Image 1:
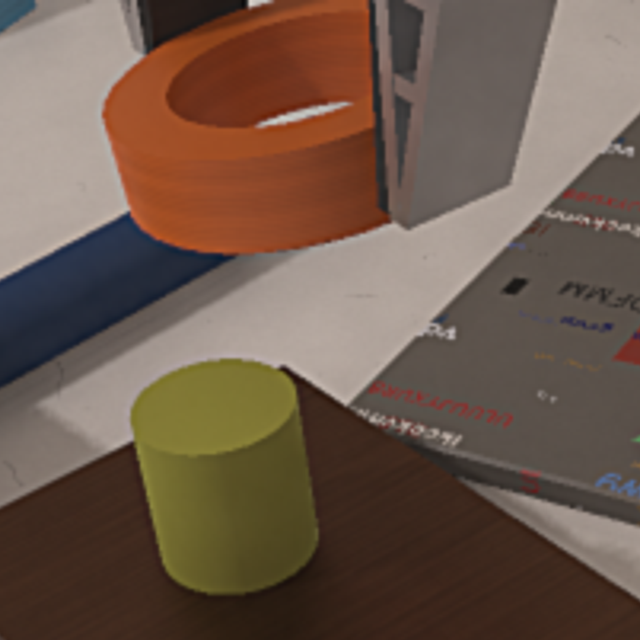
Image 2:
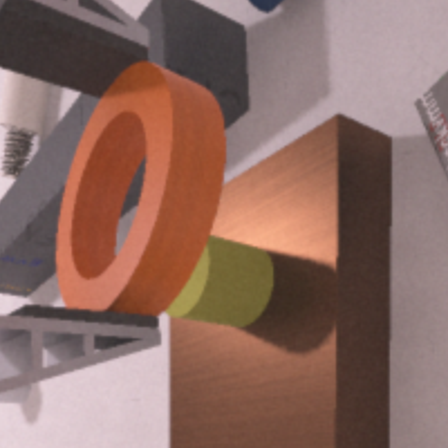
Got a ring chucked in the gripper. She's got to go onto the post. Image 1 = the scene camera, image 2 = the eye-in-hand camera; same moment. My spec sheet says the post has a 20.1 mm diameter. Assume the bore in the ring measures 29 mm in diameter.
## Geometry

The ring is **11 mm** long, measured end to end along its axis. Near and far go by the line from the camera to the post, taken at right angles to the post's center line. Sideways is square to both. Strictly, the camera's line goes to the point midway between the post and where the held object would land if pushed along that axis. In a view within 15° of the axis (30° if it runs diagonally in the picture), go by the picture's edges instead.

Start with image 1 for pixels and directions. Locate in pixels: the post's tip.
(213, 405)
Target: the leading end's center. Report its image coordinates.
(313, 159)
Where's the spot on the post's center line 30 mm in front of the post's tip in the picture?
(166, 167)
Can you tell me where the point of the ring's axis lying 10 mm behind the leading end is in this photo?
(294, 73)
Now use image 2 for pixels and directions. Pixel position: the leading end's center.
(152, 214)
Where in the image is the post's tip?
(181, 274)
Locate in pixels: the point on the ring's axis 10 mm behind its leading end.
(107, 199)
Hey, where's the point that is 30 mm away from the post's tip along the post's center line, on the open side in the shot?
(71, 251)
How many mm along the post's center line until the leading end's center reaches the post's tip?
22.7 mm
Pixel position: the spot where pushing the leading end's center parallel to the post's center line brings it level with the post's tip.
(239, 237)
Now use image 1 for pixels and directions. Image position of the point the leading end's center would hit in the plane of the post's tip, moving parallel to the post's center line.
(336, 332)
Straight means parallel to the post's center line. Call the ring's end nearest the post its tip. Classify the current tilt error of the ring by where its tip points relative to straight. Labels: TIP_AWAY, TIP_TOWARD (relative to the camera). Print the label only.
TIP_TOWARD
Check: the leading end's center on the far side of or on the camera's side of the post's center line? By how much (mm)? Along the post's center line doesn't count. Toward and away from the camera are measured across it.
11.5 mm to the far side
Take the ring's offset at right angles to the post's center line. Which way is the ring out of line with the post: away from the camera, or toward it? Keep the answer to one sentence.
It is out of line away from the camera.
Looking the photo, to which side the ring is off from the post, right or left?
Right
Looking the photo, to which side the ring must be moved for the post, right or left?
Left
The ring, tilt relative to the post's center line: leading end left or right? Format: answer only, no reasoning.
right
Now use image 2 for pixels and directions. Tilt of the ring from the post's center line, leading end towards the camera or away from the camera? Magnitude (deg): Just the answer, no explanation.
5° towards
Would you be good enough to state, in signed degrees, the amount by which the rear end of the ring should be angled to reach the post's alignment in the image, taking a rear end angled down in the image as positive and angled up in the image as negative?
+3°
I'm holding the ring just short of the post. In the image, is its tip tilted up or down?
Down
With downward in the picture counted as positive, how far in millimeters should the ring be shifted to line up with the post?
+10.2 mm
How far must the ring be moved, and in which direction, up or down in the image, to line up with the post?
10.2 mm down
